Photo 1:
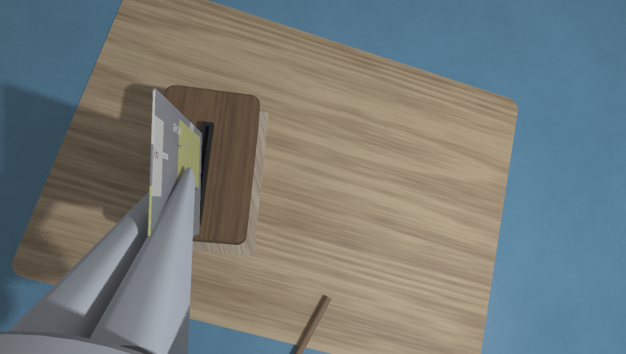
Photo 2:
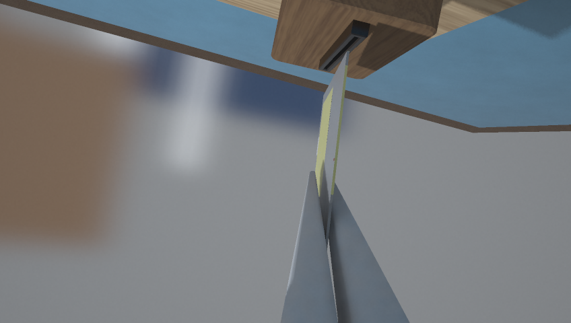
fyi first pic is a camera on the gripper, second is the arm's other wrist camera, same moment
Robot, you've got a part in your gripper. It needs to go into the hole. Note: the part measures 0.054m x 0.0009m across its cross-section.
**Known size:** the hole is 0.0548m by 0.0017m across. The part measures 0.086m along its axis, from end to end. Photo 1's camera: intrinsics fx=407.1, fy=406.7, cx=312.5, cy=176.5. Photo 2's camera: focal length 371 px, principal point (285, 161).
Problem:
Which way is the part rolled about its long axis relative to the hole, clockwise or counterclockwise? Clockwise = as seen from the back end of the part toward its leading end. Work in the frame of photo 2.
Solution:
counterclockwise
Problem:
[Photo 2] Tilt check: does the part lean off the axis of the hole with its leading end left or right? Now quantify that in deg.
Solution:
4° left
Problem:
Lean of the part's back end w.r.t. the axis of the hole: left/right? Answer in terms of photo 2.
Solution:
right
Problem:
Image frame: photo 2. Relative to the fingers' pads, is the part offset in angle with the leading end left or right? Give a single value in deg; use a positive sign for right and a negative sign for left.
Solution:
7
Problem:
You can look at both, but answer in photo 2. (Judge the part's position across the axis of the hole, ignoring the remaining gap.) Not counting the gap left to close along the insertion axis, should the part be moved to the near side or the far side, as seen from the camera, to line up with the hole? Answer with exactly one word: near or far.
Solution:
far
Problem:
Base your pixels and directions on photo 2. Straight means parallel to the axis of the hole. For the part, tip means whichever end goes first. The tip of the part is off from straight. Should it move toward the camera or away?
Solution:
toward
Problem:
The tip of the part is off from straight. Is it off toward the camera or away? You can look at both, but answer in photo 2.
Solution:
away
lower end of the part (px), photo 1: (199, 183)
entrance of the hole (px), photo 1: (200, 171)
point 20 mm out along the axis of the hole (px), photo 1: (196, 163)
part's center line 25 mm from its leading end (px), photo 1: (190, 180)
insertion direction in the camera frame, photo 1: [-0.15, 0.19, 0.97]
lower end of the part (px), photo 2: (334, 76)
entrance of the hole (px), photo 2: (338, 56)
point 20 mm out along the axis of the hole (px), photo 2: (329, 99)
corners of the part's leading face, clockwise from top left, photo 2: (346, 52), (348, 52), (325, 94), (323, 94)
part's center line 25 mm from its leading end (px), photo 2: (327, 133)
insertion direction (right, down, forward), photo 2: [0.19, -0.98, 0.00]
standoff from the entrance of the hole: 12 mm
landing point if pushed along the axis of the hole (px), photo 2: (339, 50)
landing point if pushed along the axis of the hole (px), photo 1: (202, 186)
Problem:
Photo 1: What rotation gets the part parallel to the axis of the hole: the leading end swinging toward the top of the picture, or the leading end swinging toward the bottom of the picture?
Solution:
down
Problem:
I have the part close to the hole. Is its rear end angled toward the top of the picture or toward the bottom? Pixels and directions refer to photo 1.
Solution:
Bottom
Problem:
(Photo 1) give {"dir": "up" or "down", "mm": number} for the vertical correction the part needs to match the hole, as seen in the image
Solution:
{"dir": "up", "mm": 9}
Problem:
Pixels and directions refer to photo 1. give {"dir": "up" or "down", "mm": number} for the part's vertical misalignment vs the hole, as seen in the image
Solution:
{"dir": "down", "mm": 9}
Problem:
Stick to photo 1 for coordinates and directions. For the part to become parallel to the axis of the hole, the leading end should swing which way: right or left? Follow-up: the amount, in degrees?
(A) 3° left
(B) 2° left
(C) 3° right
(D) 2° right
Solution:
A
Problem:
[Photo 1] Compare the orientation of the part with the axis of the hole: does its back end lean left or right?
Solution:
left
